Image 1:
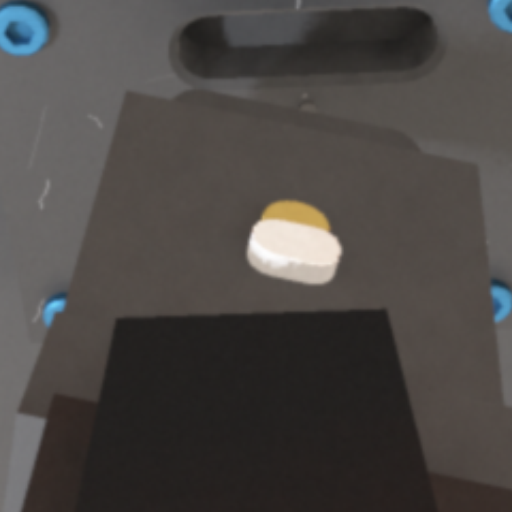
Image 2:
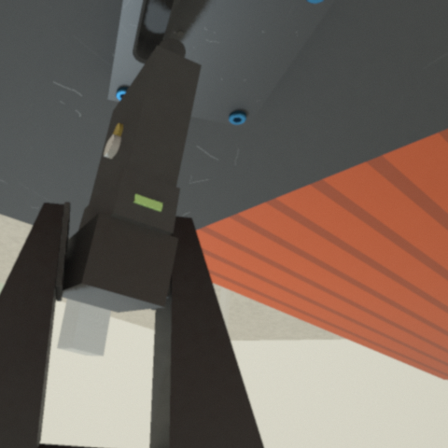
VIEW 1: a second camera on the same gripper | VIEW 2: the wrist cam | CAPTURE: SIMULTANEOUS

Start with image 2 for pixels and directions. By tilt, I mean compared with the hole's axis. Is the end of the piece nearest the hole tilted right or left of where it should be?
right

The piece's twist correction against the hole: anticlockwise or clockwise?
The twist correction is anticlockwise.

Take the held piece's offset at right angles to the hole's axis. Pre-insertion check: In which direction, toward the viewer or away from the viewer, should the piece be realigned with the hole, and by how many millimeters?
Toward the viewer, 2 mm

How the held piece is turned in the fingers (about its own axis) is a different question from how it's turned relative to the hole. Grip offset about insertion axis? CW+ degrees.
+13°

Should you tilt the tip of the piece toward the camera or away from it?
away

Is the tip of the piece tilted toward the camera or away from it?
toward

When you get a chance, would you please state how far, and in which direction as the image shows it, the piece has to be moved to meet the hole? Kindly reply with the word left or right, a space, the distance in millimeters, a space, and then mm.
left 3 mm

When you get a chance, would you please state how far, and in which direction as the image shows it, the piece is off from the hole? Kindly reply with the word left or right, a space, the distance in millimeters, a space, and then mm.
right 3 mm

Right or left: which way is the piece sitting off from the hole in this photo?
right
